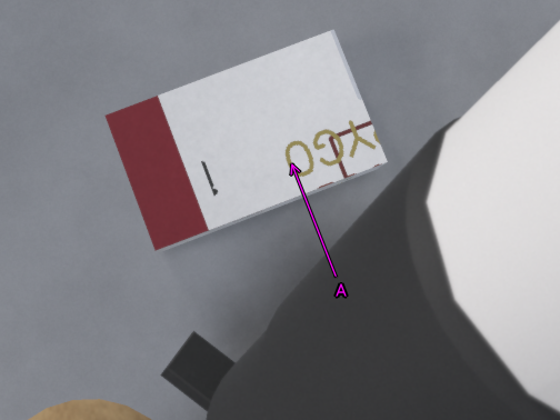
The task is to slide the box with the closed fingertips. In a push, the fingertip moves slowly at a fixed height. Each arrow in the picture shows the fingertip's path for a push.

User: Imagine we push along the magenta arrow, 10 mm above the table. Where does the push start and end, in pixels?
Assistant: From (335, 276) to (292, 164)

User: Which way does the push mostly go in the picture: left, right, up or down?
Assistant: up

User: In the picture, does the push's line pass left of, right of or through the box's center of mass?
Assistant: Right of it

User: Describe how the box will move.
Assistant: It slides, and turns counterclockwise by about 25° (seen from above).
